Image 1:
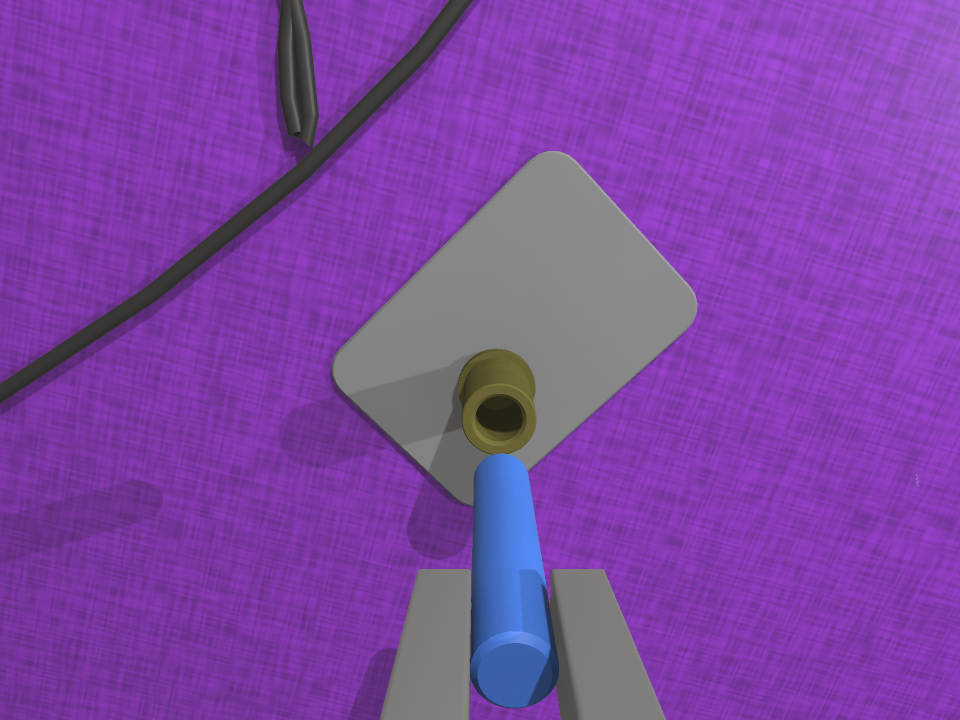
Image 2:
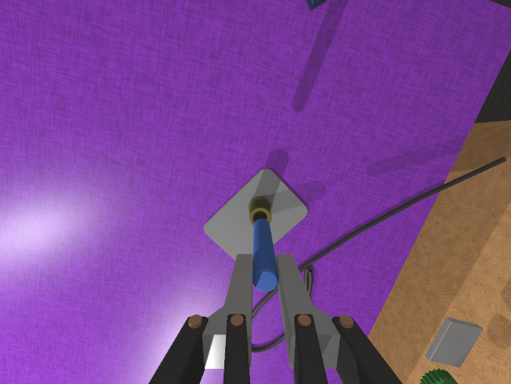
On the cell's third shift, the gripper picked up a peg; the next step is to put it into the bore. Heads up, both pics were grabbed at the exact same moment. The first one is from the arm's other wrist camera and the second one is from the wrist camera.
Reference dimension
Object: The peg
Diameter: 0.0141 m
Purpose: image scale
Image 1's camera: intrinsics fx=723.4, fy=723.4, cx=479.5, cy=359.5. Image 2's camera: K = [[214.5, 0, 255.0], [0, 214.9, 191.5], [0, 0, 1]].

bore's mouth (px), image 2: [260, 218]
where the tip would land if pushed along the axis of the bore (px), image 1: [498, 434]
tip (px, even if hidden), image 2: [261, 225]
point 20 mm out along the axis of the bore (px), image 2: [261, 225]
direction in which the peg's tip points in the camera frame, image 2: [0.00, -0.23, 0.97]
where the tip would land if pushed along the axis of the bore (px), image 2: [260, 213]
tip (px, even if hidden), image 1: [501, 477]

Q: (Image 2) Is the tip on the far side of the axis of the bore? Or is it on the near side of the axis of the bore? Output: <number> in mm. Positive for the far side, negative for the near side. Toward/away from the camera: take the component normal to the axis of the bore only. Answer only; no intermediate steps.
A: -4.6

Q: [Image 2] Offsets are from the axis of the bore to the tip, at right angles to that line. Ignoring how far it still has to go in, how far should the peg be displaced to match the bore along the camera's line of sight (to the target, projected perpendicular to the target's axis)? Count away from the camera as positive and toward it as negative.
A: +4.6 mm
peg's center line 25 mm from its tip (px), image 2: [262, 238]
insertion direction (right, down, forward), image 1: [0.00, -0.25, 0.97]
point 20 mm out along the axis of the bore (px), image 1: [500, 444]
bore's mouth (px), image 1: [499, 420]

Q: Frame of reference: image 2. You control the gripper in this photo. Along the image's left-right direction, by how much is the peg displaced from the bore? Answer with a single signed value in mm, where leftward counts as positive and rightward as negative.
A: -0.6 mm

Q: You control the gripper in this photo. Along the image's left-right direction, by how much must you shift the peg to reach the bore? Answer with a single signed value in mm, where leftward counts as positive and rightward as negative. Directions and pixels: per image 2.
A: +0.6 mm

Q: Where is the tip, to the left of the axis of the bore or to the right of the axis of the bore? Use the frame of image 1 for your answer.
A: left

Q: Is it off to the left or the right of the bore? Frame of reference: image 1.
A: left
